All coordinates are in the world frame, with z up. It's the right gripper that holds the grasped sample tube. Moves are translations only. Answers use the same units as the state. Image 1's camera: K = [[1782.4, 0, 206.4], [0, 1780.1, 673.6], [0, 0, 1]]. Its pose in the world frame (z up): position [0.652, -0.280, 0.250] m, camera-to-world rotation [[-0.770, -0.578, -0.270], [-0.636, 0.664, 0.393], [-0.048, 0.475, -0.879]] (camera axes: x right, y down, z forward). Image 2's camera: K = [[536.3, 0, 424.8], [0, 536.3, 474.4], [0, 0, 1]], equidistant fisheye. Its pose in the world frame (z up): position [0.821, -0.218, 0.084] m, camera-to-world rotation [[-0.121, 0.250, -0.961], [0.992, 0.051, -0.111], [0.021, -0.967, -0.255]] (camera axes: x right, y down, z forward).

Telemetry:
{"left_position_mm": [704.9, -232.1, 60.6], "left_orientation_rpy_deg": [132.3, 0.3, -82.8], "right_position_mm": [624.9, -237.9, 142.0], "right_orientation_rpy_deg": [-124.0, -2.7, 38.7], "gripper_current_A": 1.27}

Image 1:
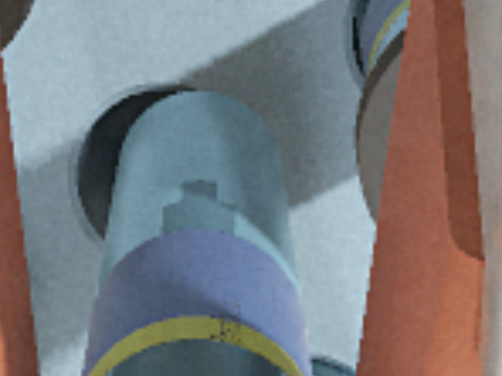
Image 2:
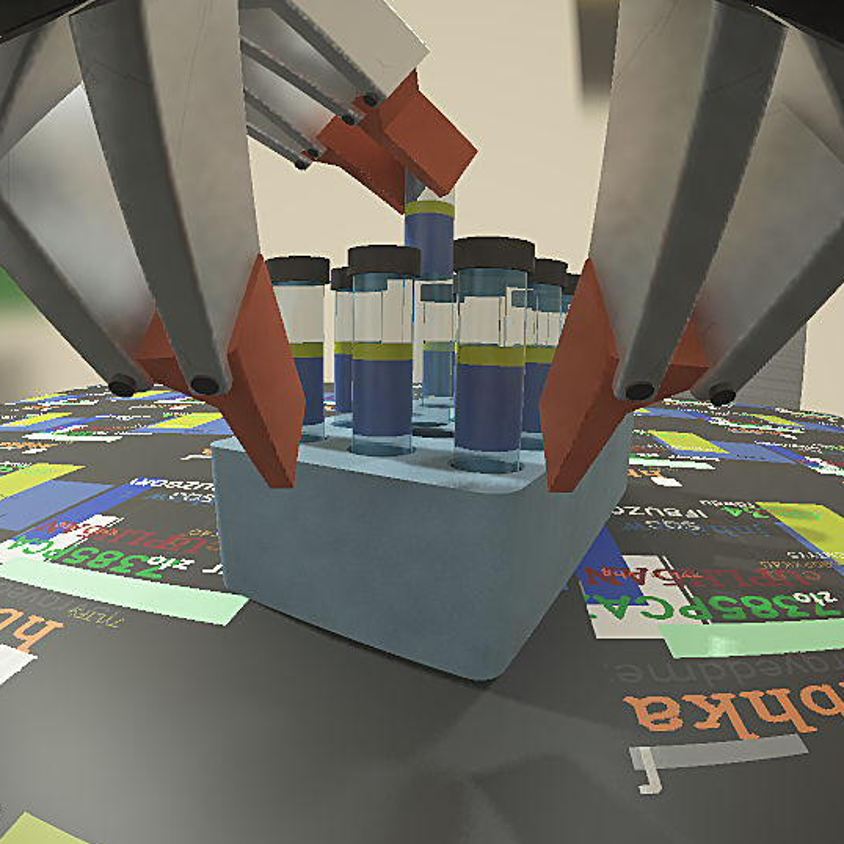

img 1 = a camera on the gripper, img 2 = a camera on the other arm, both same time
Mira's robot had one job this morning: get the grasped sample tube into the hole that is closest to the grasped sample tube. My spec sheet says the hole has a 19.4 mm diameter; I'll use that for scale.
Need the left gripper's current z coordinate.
60.6 mm

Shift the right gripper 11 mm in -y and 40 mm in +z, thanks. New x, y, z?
[624.9, -248.9, 182.0]

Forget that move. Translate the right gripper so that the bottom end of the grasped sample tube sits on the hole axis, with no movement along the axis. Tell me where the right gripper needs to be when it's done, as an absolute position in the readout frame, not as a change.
[627.2, -234.0, 142.0]
